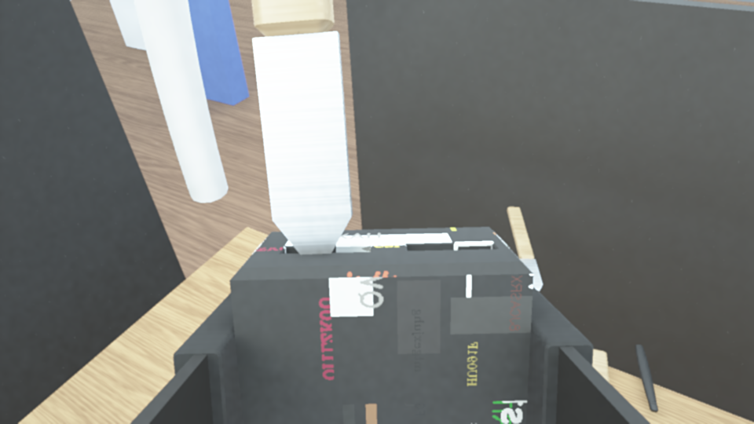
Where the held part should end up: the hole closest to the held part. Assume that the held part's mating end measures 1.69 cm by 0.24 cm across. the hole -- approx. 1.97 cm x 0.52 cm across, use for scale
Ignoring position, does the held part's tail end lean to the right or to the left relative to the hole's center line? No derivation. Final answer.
left

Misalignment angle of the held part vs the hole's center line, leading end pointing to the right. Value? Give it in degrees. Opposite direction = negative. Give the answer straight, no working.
2

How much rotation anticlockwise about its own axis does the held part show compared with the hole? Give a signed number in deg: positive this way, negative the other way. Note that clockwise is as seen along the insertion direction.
-4

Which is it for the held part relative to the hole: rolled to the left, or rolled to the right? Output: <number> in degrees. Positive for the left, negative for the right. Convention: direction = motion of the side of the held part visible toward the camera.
4

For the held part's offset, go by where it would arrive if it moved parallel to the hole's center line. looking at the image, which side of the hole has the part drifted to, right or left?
left

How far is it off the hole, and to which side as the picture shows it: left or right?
2 mm to the left

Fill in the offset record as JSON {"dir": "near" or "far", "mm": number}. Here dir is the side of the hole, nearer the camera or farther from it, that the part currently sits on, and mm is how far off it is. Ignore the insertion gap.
{"dir": "near", "mm": 4}

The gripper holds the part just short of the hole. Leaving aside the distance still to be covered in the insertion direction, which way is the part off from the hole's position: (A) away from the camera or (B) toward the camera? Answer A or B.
B

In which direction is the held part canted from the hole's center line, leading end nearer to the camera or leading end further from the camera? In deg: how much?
nearer, 1°

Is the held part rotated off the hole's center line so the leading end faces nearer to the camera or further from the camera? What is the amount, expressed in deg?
nearer, 1°

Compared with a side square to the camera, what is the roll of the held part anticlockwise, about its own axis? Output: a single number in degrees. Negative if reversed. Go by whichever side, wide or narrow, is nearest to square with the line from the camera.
-14

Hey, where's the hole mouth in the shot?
[327, 248]

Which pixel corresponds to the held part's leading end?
[316, 253]

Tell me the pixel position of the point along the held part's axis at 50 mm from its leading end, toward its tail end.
[293, 8]

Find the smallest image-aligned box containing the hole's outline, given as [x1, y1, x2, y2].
[280, 244, 370, 253]

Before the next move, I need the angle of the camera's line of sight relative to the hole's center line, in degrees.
73°

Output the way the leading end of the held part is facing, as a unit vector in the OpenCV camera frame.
[0.06, 0.98, 0.19]

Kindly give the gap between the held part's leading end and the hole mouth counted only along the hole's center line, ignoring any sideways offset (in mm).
0 mm

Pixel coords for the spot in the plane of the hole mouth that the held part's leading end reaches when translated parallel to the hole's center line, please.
[316, 254]
